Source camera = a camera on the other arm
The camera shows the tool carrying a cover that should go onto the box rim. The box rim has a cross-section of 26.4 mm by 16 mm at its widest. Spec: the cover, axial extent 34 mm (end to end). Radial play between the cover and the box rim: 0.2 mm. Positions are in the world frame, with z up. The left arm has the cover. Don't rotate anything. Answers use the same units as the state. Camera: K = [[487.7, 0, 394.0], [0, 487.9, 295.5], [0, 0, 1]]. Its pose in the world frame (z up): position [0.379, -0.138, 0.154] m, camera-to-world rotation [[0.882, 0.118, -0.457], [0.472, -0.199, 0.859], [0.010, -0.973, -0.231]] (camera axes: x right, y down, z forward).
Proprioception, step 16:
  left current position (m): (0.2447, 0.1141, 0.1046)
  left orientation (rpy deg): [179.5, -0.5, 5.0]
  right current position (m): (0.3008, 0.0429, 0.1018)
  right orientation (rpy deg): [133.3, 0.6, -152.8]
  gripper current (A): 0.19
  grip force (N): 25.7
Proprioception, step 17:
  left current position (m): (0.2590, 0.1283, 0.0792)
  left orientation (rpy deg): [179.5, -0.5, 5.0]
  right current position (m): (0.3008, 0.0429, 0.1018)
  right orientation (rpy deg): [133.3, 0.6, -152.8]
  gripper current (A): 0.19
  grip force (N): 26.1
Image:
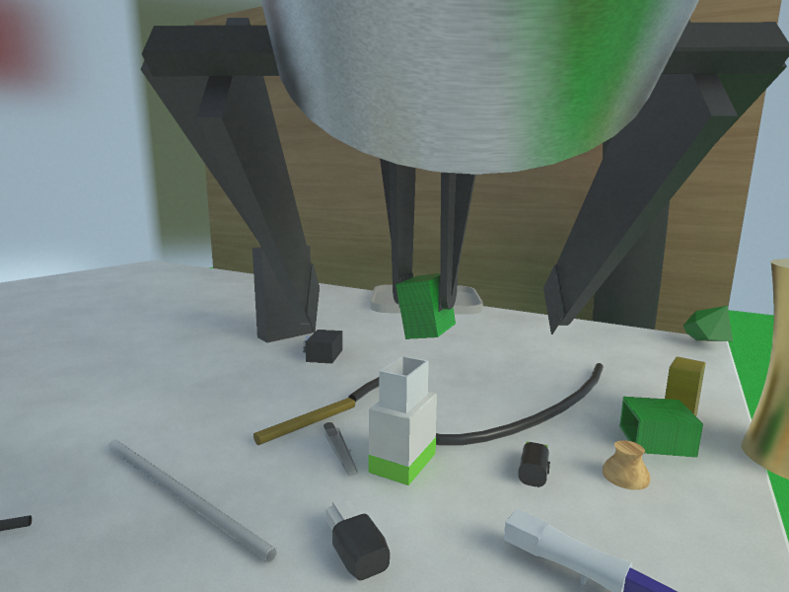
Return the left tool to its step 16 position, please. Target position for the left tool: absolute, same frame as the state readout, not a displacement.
(0.2447, 0.1141, 0.1046)
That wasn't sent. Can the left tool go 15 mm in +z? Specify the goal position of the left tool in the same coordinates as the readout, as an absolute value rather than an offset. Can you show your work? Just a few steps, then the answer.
Now at (0.2590, 0.1283, 0.0792)
Move by (0.0000, 0.0000, 0.0150)
x: 0.2590 + 0.0000 = 0.2590
y: 0.1283 + 0.0000 = 0.1283
z: 0.0792 + 0.0150 = 0.0942
So: (0.2590, 0.1283, 0.0942)
